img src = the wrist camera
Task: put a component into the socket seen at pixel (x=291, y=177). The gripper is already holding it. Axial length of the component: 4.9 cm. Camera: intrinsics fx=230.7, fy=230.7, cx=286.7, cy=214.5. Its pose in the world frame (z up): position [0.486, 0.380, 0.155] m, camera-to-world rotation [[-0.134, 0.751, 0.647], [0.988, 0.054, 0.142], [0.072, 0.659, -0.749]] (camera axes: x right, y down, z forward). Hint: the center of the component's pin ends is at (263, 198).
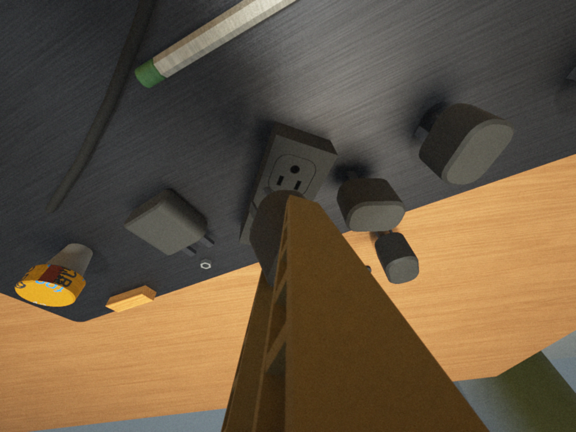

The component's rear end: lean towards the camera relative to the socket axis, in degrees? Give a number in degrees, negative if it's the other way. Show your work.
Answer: Tip at (263, 198)
20 mm back along its center line: (276, 220)
If it were straight, that would be at (263, 222)
The difference has a component of 1.0 px further from the camera
At about 1.43 px/mm, that's 1.0 / 1.43 = 0.7 mm
Its rear end leans asin(0.7 / 20) = 2° that way, so its tip points nearer to the camera
=> -2
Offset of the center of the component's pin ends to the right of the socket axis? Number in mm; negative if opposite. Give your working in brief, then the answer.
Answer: Tip at (263, 198), socket at (291, 177)
Gap along the axis ≈ 24.8 mm
Pushed straight in, it lands at (263, 175)
Its miss has a component of 28.0 px to the left
Scale that way ≈ 1.51 px/mm
Offset = 28.0 / 1.51 = 18.5 mm
=> -18.5
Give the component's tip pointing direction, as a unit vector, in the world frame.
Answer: [0.03, -0.35, -0.94]
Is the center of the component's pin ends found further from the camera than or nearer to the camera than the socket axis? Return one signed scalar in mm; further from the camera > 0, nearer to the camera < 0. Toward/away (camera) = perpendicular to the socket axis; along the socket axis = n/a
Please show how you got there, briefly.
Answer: Tip at (263, 198), socket at (291, 177)
Gap along the axis ≈ 24.8 mm
Pushed straight in, it lands at (263, 175)
Its miss has a component of 3.4 px nearer to the camera
Scale that way ≈ 1.3 px/mm
Offset = 3.4 / 1.3 = 2.6 mm
=> -2.6
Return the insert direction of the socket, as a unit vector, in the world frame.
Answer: [0.00, 0.00, -1.00]
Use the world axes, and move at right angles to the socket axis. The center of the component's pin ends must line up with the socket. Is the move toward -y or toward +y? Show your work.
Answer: Move to the right ≈ 18.6 mm, along [-0.17, 0.99, 0.00]
Move further from the camera ≈ 2.6 mm, along [0.99, 0.17, 0.00]
y: 18.6 × 0.99 + 2.6 × 0.17 = 18.9 mm
=> +y
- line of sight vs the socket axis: 32°
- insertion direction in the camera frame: [-0.07, -0.66, 0.75]
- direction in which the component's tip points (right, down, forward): [-0.42, -0.62, 0.67]
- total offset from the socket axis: 18.8 mm
